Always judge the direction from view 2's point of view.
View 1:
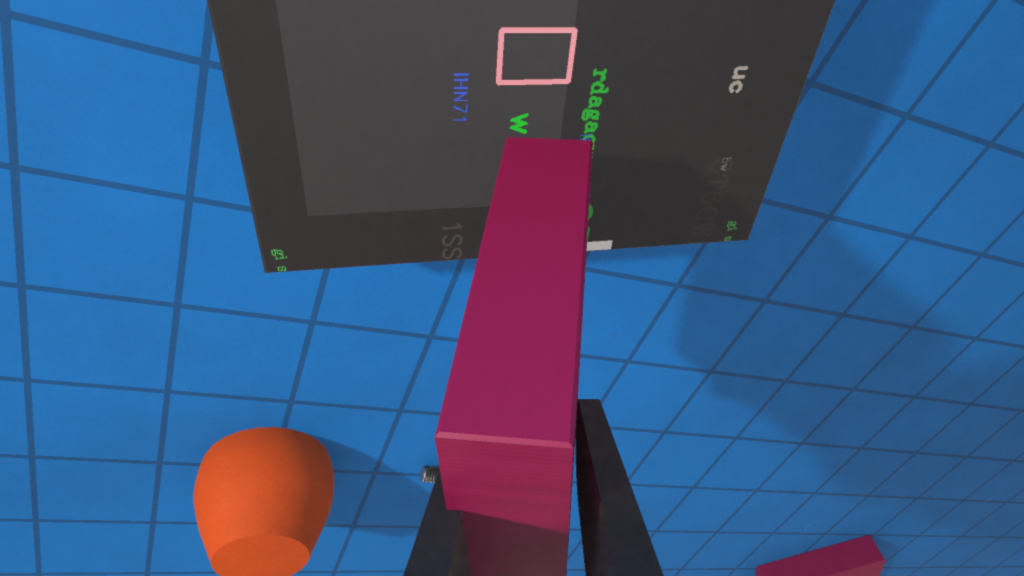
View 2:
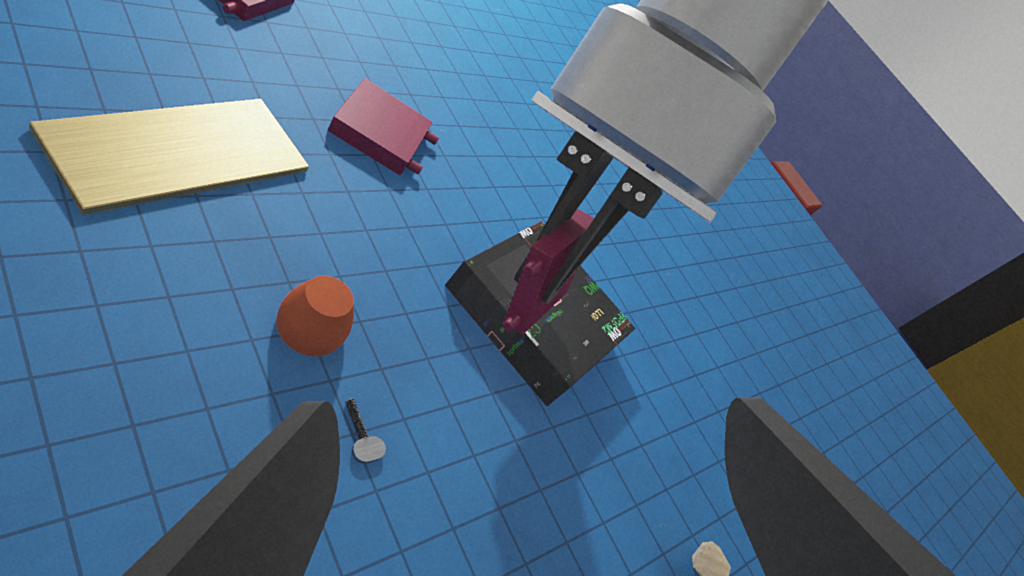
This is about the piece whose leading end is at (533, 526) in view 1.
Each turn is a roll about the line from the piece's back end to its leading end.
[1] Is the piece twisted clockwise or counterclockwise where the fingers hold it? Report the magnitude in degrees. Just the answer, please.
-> 6° counterclockwise
